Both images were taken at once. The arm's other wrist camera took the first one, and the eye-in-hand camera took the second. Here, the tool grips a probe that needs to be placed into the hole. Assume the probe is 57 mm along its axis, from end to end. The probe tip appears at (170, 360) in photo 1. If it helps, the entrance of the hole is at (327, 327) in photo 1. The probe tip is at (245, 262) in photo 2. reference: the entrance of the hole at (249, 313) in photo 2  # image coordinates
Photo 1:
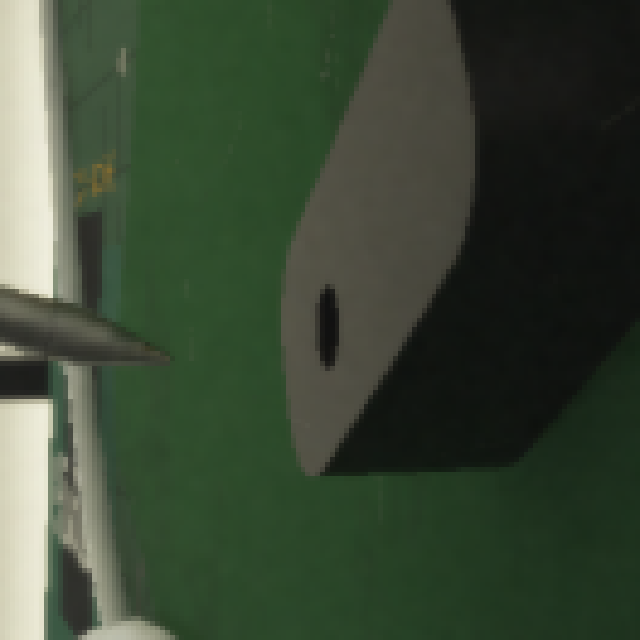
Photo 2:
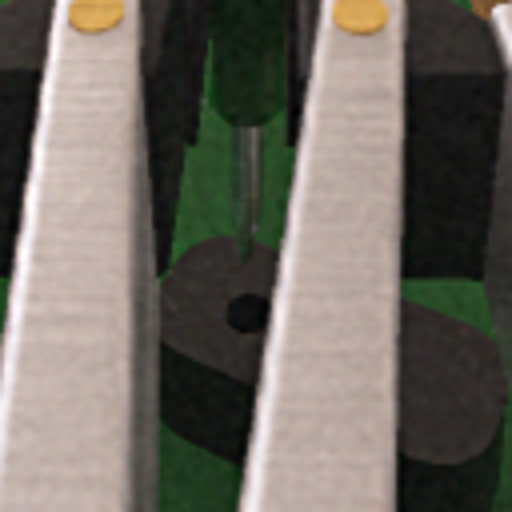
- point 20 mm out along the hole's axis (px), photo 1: (32, 331)
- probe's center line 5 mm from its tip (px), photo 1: (97, 341)
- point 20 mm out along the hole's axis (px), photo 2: (246, 184)
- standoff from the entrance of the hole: 11 mm
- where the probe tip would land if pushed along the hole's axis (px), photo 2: (246, 333)
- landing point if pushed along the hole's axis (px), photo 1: (336, 356)
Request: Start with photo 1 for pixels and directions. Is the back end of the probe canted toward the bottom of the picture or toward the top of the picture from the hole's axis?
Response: up
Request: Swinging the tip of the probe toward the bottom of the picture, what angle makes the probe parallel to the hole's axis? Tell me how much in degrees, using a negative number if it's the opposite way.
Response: -15
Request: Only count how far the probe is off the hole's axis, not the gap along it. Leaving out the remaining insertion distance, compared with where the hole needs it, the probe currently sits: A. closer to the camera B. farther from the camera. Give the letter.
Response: A
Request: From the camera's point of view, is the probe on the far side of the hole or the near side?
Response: The near side
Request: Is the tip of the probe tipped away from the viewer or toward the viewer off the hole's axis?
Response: toward
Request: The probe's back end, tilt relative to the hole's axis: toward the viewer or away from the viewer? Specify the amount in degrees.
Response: away, 18°
